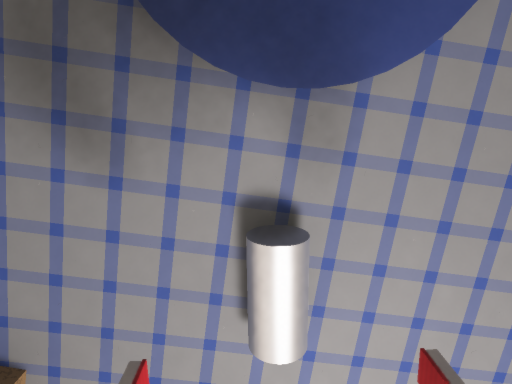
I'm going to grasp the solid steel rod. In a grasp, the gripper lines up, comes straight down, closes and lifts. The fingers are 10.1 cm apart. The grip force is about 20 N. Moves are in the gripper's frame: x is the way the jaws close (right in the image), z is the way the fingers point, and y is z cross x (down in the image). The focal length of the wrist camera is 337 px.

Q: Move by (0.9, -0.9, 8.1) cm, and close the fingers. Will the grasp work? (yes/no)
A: no

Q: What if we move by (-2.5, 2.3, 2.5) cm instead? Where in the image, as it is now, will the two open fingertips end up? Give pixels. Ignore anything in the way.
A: (114, 379) and (333, 370)

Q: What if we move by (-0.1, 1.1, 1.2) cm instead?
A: (158, 377) and (400, 367)

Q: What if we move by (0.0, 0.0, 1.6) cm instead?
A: (159, 346) and (399, 337)

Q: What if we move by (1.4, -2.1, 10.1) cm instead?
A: (212, 230) and (366, 225)

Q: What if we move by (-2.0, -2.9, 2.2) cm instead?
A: (108, 278) and (349, 270)
